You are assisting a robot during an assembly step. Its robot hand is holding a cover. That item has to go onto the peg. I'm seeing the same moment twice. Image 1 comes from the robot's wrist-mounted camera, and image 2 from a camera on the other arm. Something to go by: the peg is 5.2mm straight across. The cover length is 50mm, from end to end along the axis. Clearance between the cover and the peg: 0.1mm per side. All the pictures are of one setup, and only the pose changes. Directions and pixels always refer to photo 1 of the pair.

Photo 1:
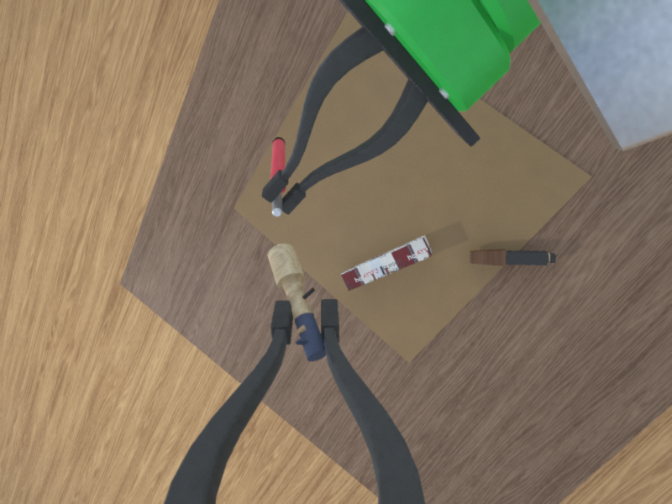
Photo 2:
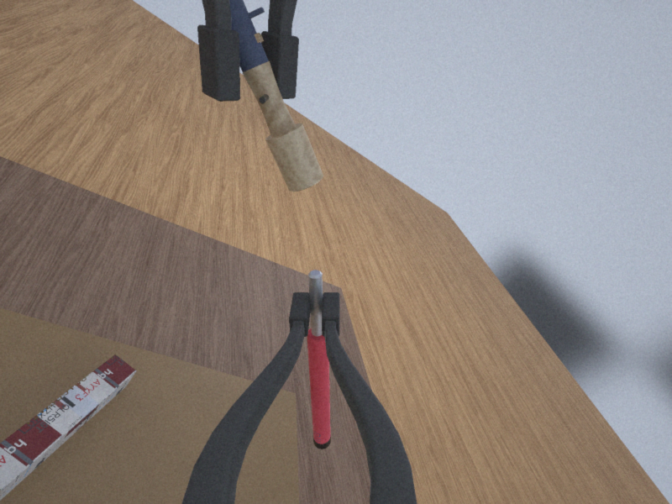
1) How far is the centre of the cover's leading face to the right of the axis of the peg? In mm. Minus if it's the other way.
1.9
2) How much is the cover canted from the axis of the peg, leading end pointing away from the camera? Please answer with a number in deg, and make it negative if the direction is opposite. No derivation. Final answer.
-14
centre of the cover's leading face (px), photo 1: (280,252)

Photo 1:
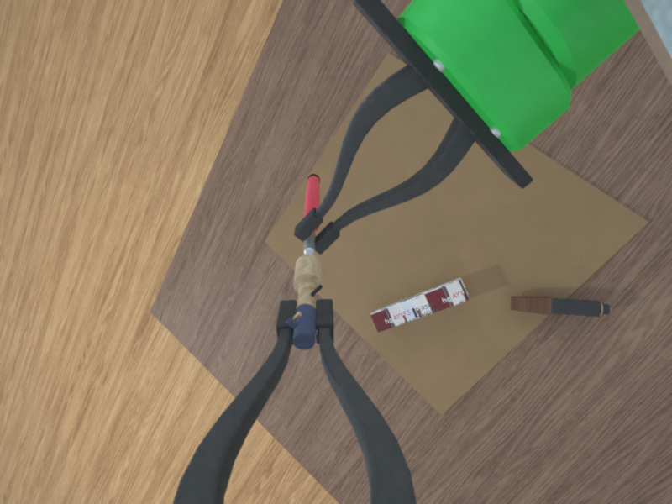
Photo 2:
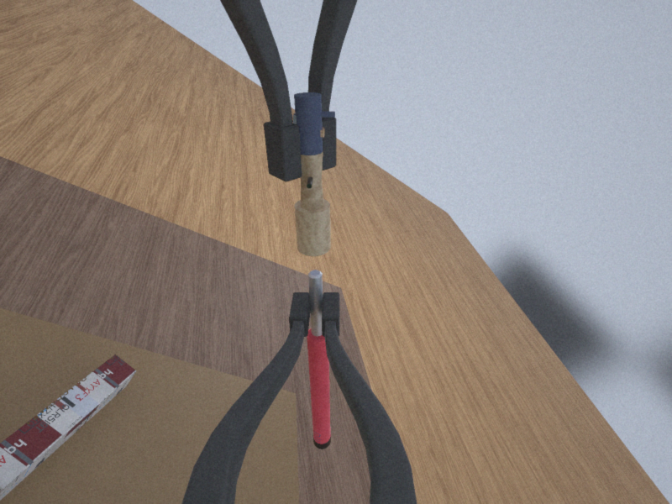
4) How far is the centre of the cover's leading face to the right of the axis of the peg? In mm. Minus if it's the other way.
0.0
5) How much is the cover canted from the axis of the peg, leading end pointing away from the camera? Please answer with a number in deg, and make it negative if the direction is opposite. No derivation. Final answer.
0
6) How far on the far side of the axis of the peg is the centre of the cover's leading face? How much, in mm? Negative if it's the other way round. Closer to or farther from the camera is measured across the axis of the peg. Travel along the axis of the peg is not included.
0.0
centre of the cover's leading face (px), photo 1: (308,264)

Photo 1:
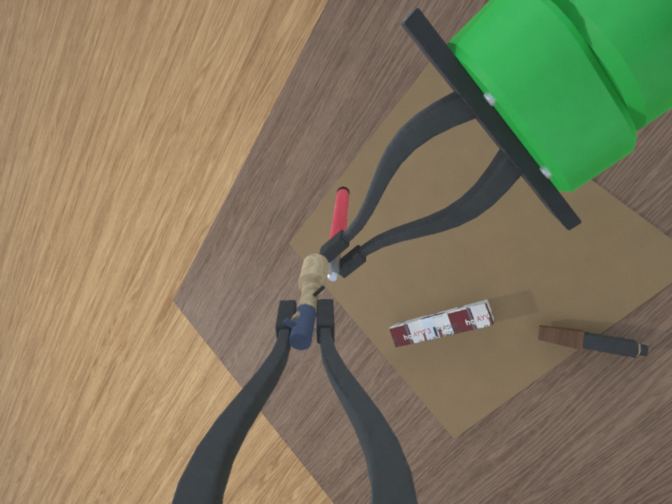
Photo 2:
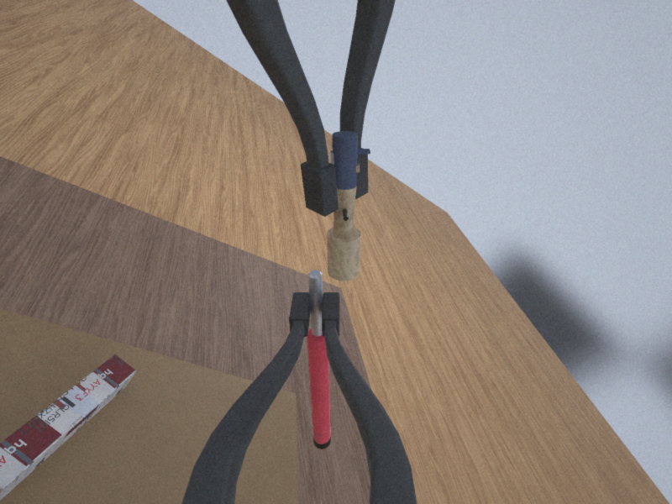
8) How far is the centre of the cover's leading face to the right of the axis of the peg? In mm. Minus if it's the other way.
-8.6
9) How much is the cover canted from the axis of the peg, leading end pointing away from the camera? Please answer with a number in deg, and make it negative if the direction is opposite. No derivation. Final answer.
0
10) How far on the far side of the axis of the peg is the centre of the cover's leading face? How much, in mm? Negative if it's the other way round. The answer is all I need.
-5.9
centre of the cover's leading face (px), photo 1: (316,264)

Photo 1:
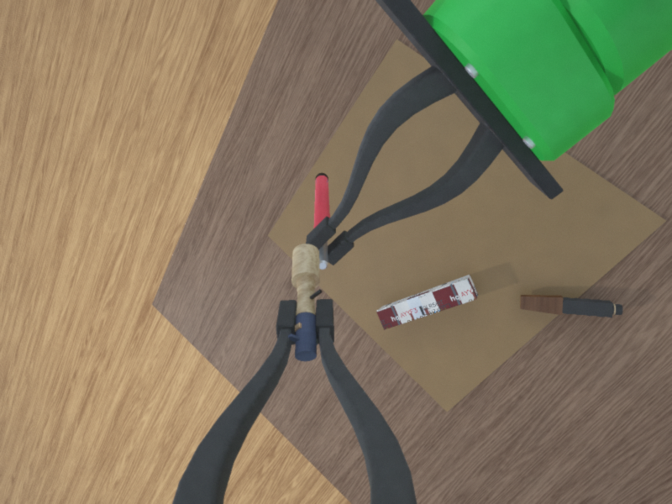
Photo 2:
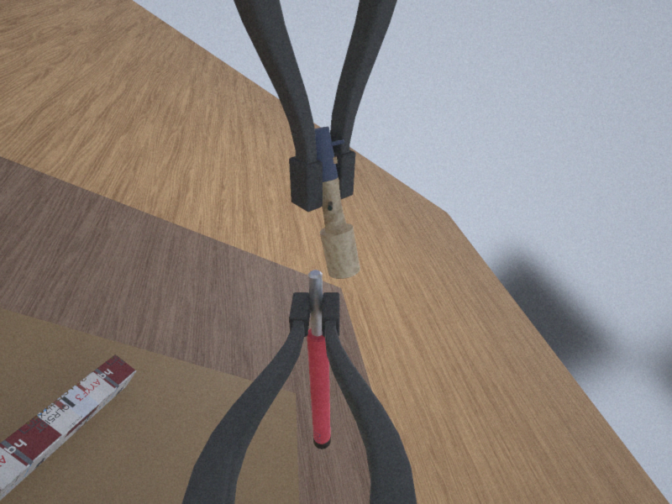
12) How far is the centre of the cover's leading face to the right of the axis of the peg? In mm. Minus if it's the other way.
-7.6
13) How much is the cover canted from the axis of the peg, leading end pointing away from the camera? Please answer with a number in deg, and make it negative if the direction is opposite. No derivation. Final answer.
-14
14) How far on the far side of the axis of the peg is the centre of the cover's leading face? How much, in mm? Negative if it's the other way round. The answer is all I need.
-7.8
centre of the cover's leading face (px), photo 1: (305,252)

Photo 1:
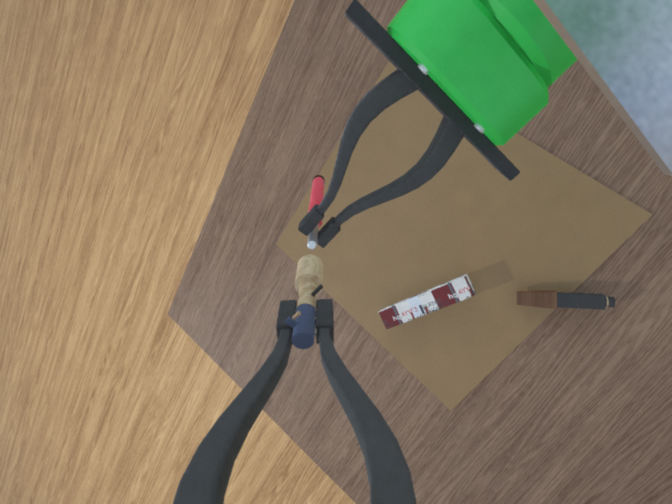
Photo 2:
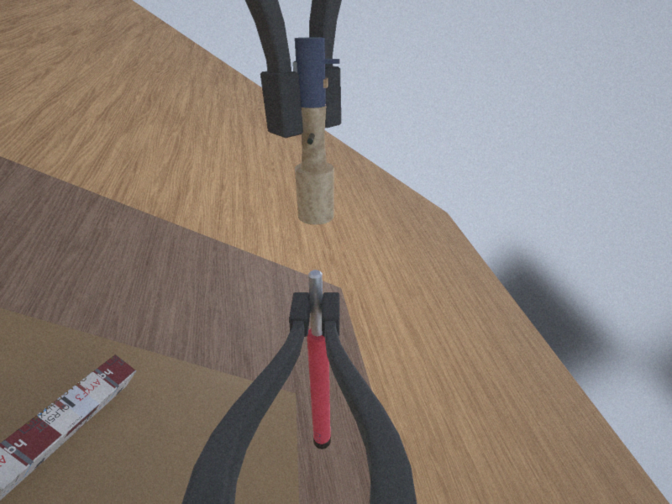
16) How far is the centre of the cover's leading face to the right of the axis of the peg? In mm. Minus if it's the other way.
0.2
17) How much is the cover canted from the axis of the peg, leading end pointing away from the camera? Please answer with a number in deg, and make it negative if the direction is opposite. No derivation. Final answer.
0
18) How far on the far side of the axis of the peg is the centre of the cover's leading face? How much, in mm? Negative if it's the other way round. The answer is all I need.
-2.6
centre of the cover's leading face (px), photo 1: (310,265)
